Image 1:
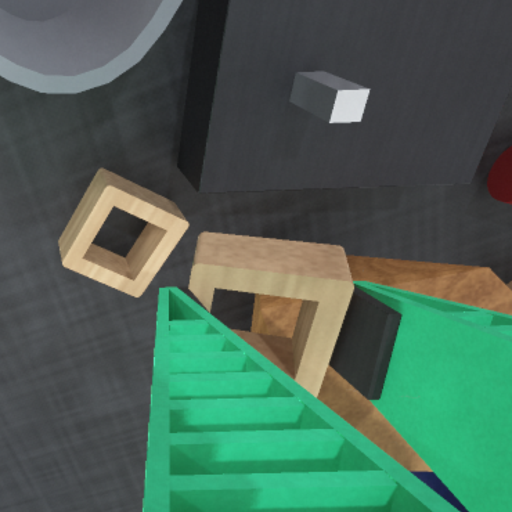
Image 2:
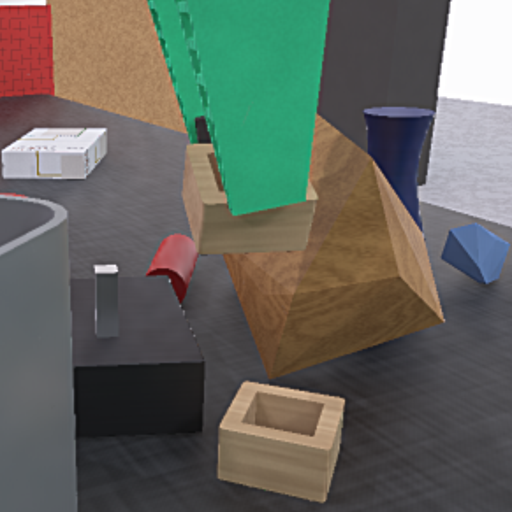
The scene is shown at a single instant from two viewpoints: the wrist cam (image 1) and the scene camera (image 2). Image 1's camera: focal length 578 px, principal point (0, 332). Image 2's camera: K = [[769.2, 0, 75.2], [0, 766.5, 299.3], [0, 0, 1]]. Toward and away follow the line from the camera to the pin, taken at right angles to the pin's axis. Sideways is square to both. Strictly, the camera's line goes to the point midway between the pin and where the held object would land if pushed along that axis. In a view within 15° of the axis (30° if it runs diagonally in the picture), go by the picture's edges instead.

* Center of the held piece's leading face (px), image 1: (256, 296)
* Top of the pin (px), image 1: (349, 106)
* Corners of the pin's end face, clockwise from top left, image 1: (338, 90), (370, 89), (360, 121), (329, 122)
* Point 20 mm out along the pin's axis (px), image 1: (403, 131)
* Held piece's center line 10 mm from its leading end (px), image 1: (255, 319)
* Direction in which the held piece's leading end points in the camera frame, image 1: [0.35, -0.53, 0.77]
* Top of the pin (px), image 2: (105, 268)
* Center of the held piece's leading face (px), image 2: (241, 221)
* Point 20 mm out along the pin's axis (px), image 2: (104, 203)
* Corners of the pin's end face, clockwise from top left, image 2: (94, 265), (116, 264), (117, 272), (95, 272)
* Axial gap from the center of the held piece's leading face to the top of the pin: 18.9 mm
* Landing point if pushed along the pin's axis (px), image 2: (237, 286)
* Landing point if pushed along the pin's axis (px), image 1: (228, 258)
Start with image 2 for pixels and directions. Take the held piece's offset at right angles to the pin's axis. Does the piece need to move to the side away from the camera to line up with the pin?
Yes
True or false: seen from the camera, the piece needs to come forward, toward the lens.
False
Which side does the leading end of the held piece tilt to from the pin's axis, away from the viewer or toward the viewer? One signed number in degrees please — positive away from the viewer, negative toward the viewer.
20
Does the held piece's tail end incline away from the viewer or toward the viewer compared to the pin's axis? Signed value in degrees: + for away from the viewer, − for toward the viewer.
-20
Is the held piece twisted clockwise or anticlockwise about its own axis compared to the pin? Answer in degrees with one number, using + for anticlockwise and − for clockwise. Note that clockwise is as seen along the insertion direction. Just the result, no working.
0
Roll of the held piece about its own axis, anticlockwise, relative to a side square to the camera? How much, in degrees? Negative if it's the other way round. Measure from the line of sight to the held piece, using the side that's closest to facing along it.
17
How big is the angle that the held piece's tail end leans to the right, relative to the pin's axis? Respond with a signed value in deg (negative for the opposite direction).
3
